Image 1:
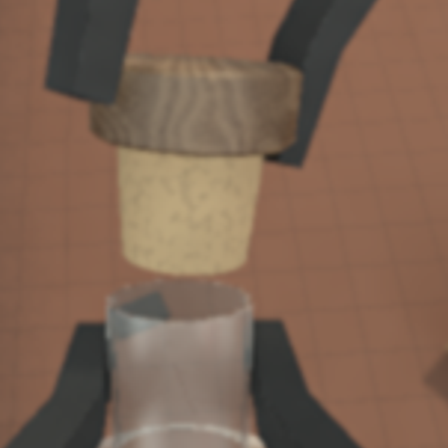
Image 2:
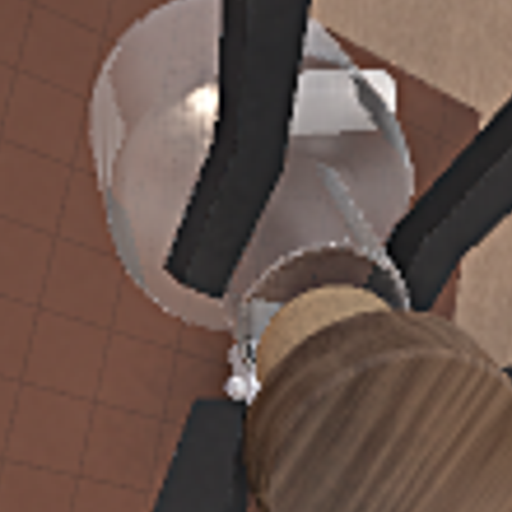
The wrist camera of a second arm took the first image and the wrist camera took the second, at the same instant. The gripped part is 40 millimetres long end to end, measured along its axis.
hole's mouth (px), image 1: (179, 298)
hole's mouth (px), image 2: (324, 324)
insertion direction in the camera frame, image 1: [0.01, 0.95, 0.30]
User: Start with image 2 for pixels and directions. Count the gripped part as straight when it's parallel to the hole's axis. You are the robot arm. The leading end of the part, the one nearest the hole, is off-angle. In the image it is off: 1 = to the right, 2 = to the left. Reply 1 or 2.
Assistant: 2
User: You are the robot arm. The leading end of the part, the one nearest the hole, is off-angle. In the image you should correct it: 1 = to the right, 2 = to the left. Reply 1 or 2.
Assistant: 1
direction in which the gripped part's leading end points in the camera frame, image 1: [-0.05, 0.91, 0.40]
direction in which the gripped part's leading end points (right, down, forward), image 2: [-0.30, -0.46, 0.84]
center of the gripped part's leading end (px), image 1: (184, 252)
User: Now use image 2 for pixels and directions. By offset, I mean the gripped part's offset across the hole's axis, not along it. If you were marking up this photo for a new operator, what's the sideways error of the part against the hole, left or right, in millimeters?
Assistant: Left, 2 mm
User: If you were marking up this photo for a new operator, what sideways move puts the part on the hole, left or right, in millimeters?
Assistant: Right, 2 mm
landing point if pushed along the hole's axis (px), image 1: (184, 297)
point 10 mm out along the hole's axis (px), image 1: (178, 254)
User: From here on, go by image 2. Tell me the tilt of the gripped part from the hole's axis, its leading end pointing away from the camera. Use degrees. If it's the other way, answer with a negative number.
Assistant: 7
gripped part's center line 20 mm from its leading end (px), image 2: (364, 413)
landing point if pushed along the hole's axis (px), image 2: (316, 326)
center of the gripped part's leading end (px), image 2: (331, 357)
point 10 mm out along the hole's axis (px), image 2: (339, 354)
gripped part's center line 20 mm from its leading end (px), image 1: (189, 161)
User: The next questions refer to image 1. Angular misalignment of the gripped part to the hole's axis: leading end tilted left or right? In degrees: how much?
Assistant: 4 degrees left
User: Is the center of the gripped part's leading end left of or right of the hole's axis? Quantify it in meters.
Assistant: 0.001 m right
